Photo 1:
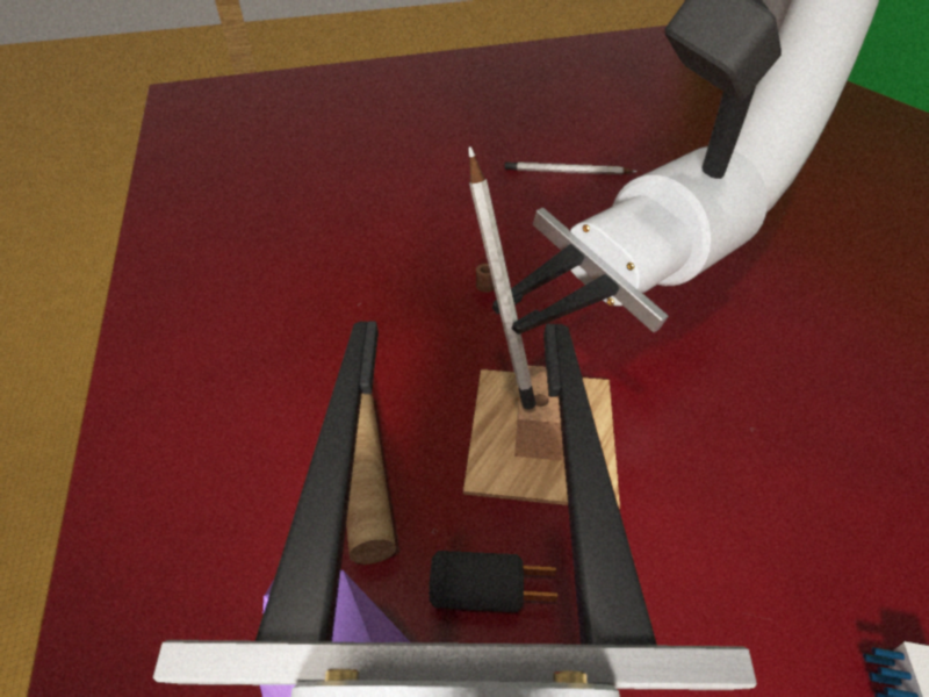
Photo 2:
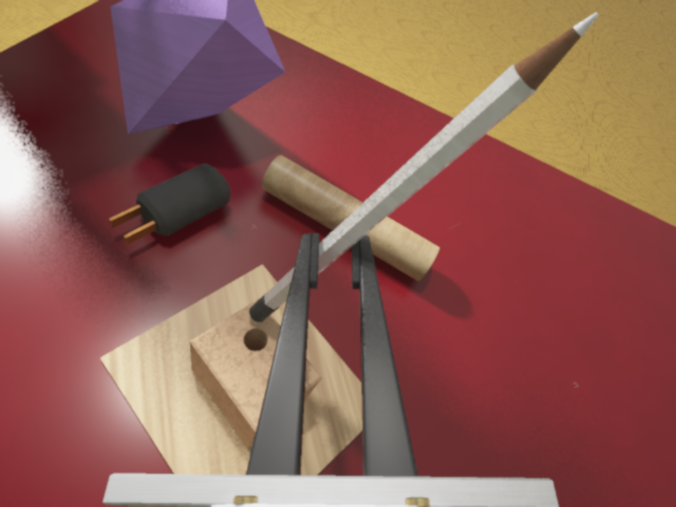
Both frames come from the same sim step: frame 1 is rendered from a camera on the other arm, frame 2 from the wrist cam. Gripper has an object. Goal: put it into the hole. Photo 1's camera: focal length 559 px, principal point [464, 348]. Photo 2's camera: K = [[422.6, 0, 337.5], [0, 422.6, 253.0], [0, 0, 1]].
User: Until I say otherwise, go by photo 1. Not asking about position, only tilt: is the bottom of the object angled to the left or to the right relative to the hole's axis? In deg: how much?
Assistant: 15 deg right

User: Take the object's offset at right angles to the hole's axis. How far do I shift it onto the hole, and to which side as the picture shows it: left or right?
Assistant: 5.6 mm to the right

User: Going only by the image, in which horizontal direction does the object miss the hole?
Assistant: Leftward
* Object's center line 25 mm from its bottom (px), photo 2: [285, 288]
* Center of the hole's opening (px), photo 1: [540, 400]
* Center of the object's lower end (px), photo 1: [529, 406]

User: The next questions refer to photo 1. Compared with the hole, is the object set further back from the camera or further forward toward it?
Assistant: Further forward
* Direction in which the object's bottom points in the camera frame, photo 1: [0.24, 0.85, 0.48]
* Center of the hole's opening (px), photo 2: [255, 339]
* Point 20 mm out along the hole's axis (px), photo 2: [261, 319]
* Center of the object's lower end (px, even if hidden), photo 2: [256, 314]
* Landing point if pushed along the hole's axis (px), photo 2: [256, 317]

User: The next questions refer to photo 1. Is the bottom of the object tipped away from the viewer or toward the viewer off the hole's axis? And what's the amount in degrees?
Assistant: 11 deg toward

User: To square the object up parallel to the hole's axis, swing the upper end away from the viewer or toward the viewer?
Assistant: Toward
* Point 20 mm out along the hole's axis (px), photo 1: [543, 376]
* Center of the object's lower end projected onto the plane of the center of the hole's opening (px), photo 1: [529, 409]

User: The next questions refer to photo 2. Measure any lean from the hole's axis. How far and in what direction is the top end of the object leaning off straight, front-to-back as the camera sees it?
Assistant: 4° away from the camera

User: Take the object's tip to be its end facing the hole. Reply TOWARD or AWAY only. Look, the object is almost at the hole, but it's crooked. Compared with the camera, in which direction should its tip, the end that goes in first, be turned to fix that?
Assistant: AWAY

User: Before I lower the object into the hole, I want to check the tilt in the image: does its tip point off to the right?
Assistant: No

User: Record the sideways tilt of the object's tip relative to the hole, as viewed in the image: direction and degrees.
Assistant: Left, 19°
